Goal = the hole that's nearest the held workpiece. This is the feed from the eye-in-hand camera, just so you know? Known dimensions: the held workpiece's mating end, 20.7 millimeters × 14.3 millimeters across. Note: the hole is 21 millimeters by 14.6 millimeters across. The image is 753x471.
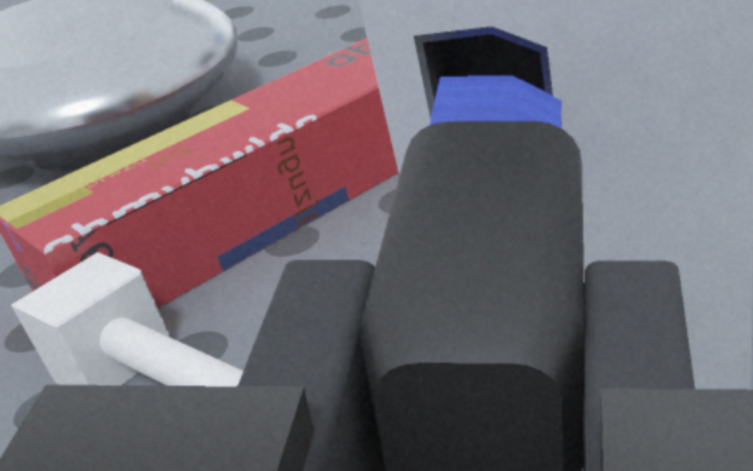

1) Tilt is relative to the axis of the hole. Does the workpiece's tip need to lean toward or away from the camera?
It needs to lean away from the camera.
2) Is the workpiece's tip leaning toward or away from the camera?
It's leaning toward the camera.
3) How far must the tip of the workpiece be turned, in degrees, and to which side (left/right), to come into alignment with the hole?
2 degrees, left
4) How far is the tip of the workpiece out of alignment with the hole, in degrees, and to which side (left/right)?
2 degrees, right
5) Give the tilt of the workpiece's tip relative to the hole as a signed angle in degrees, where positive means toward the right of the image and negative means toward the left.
+2°
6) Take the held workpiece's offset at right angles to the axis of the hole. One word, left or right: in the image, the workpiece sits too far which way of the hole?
right
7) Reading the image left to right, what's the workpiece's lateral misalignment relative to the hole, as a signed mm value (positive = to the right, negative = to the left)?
+2 mm
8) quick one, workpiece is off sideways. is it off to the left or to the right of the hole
to the right
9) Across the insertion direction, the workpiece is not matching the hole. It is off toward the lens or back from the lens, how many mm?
Back from the lens, 1 mm.
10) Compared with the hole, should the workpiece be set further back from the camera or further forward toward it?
Further forward
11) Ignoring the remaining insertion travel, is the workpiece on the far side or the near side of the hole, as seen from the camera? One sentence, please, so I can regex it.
It is on the far side.
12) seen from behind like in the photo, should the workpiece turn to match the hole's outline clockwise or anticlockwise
anticlockwise
